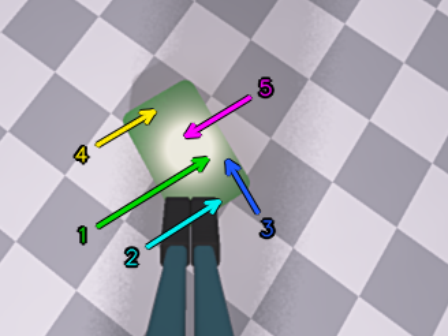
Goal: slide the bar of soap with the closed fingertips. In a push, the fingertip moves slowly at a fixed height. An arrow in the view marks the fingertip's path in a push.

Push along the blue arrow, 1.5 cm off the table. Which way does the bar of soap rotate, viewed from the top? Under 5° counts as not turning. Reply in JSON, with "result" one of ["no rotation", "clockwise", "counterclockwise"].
{"result": "counterclockwise"}
